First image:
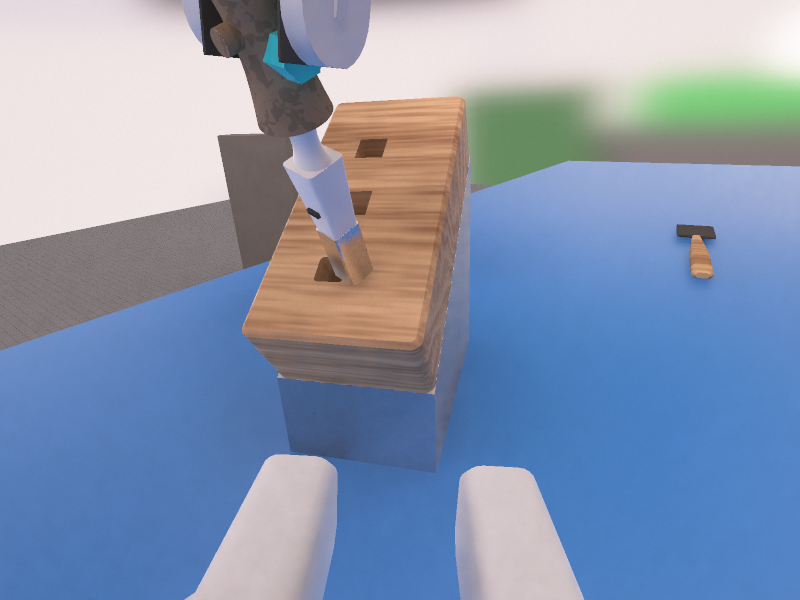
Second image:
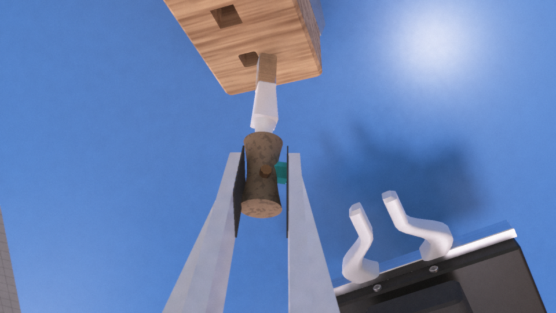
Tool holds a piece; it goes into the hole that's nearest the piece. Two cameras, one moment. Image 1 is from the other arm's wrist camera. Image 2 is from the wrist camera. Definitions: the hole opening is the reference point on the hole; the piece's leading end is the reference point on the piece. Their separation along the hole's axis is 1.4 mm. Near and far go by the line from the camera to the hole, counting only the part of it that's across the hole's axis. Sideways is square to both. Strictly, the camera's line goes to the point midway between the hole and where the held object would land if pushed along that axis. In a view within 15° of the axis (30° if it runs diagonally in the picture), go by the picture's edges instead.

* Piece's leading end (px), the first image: (354, 272)
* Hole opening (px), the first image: (331, 269)
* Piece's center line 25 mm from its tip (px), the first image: (332, 213)
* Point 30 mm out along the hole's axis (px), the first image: (298, 202)
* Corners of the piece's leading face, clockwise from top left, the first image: (335, 275), (355, 258), (373, 269), (353, 287)
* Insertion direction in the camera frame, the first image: [0.18, 0.56, 0.81]
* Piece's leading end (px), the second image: (266, 60)
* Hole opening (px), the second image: (249, 59)
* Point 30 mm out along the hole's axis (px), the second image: (248, 104)
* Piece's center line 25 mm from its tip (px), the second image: (265, 95)
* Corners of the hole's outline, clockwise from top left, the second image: (237, 55), (255, 50), (262, 63), (244, 67)
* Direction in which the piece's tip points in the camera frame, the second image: [0.02, -0.83, 0.56]
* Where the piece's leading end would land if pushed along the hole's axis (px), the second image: (266, 58)
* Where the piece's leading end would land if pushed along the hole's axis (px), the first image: (355, 275)
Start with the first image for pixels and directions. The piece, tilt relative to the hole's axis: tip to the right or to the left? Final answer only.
Left
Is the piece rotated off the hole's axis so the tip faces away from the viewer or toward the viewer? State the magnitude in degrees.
3° toward
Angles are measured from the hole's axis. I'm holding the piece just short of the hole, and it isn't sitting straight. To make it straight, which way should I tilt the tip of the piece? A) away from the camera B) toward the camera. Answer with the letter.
A
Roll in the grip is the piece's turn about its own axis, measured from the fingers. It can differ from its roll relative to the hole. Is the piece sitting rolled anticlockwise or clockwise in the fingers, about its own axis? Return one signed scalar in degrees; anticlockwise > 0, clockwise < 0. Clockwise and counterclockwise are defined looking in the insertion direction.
-14
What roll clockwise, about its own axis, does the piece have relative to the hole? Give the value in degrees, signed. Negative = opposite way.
32
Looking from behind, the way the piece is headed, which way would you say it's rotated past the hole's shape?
Clockwise.
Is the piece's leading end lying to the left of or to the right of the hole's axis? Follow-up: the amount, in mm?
6 mm right
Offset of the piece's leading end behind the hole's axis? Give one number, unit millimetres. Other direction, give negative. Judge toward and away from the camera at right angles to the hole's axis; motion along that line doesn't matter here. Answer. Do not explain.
-7
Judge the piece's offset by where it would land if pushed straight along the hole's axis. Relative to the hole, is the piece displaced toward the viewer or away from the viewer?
Toward the viewer
